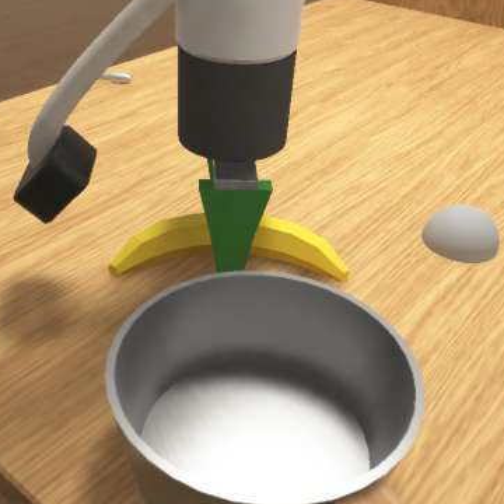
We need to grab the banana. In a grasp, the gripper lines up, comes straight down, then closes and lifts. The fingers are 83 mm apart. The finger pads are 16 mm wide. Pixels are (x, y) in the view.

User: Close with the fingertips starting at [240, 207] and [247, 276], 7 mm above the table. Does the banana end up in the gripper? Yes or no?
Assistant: Yes
